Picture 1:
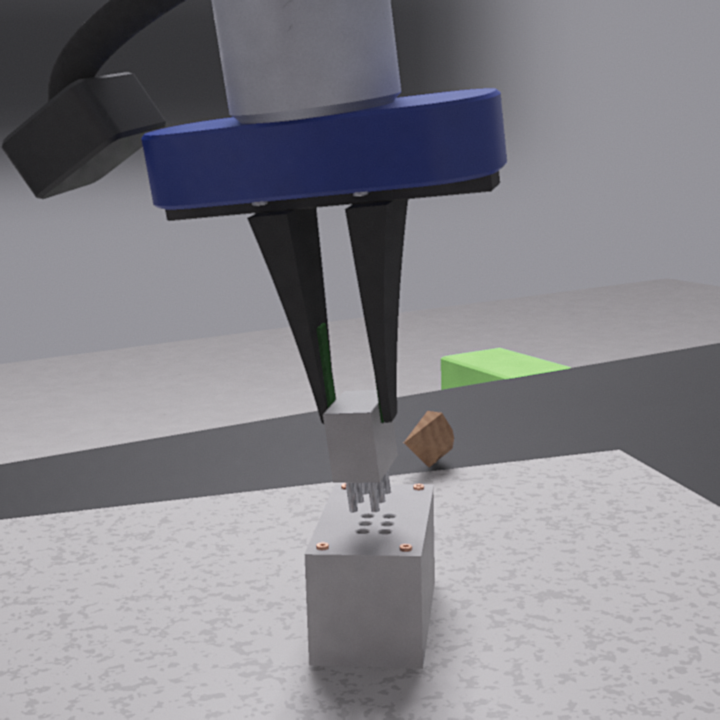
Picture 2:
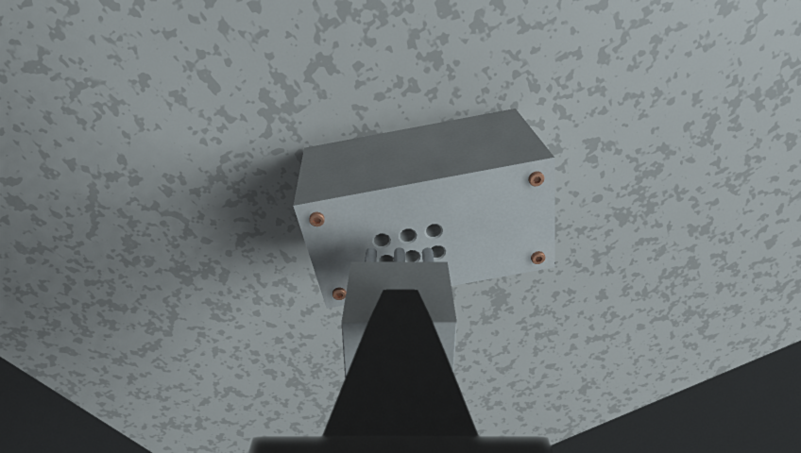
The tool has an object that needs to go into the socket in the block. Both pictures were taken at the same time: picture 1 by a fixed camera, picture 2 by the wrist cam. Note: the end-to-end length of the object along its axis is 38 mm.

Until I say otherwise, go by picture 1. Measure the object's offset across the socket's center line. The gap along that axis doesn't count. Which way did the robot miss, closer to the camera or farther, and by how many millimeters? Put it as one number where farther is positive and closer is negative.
-4 mm
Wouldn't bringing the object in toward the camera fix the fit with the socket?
No
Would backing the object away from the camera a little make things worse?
No
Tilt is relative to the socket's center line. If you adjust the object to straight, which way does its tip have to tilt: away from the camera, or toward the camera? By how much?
Toward the camera, 3 degrees
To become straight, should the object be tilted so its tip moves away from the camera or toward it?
It should be tilted so its tip moves toward the camera.
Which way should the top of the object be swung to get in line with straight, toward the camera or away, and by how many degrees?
Away from the camera, 3°
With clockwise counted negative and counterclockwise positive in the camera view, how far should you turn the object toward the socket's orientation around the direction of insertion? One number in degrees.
+10°
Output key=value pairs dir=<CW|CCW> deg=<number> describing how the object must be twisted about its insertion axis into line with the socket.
dir=CCW deg=10
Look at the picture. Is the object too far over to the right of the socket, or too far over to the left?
left
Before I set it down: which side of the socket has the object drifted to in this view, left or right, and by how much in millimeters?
Left, 2 millimeters
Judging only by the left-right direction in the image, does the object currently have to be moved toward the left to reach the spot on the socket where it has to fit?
No
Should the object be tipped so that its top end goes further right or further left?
right
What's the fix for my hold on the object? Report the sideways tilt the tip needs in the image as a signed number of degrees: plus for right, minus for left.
-6°
